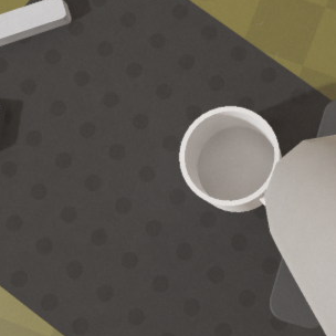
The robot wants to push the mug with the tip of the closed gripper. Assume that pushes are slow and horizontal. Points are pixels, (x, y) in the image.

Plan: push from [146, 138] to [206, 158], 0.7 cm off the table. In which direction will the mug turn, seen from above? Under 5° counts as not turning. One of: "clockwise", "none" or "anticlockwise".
none
